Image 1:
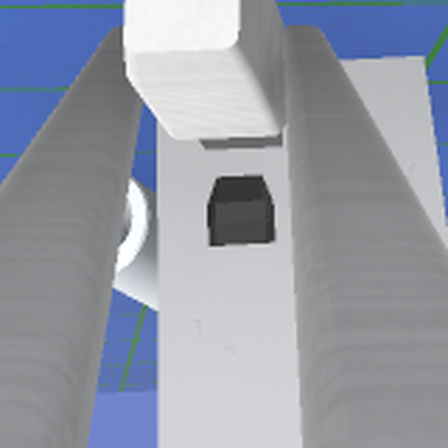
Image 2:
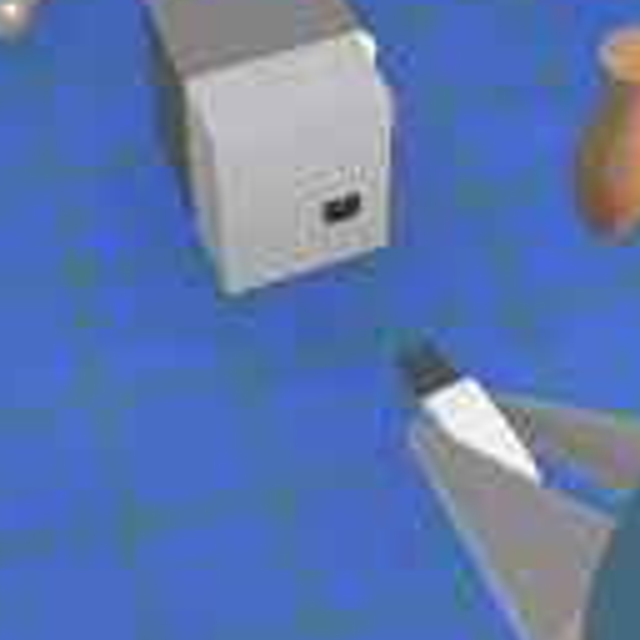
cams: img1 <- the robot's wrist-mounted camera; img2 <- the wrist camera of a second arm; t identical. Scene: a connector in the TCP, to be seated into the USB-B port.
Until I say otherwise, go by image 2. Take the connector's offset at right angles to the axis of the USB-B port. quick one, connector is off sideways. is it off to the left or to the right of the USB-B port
to the left
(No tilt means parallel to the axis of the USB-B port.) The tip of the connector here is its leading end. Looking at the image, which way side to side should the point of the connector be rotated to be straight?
Right
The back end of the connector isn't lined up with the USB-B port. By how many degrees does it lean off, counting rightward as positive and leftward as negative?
+8°
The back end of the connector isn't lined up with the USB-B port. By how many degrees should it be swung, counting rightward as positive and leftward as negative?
-8°
